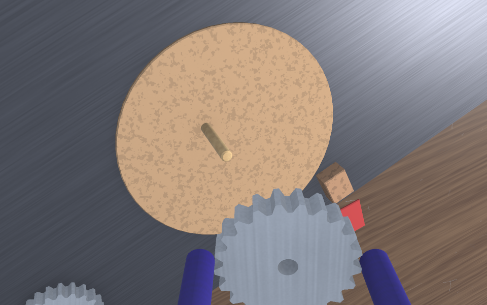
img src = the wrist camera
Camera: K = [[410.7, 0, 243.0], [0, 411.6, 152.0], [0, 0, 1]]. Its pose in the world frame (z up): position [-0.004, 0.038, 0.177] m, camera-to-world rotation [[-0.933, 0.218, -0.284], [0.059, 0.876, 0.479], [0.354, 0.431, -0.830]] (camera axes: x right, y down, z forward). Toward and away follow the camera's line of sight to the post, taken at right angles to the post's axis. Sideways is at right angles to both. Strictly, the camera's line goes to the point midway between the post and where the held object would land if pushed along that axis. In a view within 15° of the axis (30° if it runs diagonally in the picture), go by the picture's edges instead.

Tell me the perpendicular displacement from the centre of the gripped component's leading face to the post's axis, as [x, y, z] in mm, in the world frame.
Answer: [-2.6, -0.1, 0.0]
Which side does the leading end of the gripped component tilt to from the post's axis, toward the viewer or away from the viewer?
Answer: Away
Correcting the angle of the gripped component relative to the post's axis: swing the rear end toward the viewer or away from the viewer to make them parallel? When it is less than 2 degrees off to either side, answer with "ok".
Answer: Away
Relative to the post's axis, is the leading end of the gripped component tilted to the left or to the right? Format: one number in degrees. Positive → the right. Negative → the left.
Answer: 17
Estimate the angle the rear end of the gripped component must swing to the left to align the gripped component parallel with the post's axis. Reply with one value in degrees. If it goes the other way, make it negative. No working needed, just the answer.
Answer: -17
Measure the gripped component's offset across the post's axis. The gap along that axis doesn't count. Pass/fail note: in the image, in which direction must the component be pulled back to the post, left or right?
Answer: Right
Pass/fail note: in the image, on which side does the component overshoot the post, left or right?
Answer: Left
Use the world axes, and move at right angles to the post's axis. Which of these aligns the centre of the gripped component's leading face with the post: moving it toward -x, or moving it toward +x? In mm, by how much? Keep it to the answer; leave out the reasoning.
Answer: -x, 2.6 mm
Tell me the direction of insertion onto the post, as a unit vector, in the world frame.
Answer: [0.00, 0.00, -1.00]
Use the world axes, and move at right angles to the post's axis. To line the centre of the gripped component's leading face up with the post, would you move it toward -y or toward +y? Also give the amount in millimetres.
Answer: -y, 0.1 mm
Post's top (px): (227, 156)
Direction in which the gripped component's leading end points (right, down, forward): [0.00, -0.43, 0.90]
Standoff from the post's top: 69.5 mm
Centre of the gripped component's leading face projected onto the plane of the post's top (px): (222, 158)
